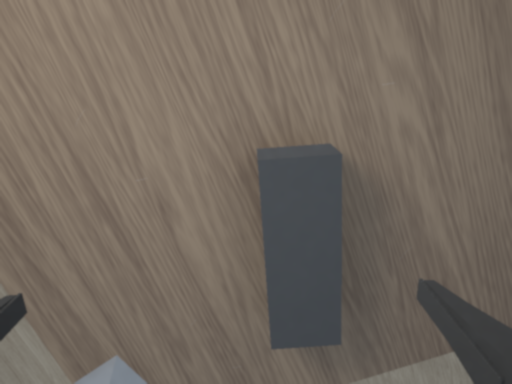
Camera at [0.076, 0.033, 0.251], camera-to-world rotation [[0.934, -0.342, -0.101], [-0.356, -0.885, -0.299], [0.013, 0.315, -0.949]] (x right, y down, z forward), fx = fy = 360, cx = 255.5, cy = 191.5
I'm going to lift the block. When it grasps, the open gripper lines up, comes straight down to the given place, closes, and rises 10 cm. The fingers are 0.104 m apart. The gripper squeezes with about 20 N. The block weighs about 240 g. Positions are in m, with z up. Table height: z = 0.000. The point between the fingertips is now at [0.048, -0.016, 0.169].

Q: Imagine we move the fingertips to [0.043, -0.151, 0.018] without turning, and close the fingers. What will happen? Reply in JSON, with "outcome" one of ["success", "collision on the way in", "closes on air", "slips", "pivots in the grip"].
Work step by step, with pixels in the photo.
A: Open fingertips: [230, 324] and [364, 319]
Their height above the table: 0.018 m
Way in: clear.
The fingers overlap it by 0.017 m from their tips.
Width at the pads: 0.051 m
Once gripped, the pads press on it head-on.
Weight: about 240 g
Center of mass: [300, 249], 0.063 m horizontally from the middle of where it's gripped
The pads can hold that.
Answer: {"outcome": "success"}

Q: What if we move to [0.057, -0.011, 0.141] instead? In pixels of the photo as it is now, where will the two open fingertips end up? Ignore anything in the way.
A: [90, 230] and [401, 219]
